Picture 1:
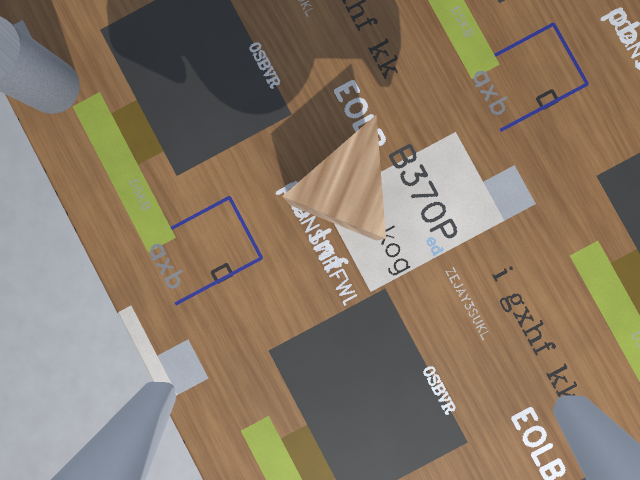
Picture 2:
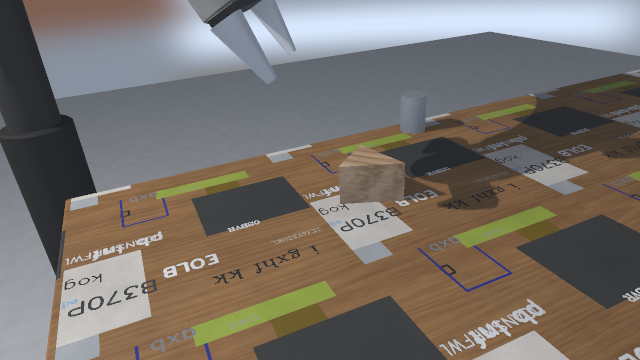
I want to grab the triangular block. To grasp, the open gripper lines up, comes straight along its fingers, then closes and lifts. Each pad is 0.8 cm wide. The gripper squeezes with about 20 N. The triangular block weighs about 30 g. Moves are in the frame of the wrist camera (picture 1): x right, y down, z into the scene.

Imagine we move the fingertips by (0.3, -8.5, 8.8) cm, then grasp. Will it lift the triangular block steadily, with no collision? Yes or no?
No
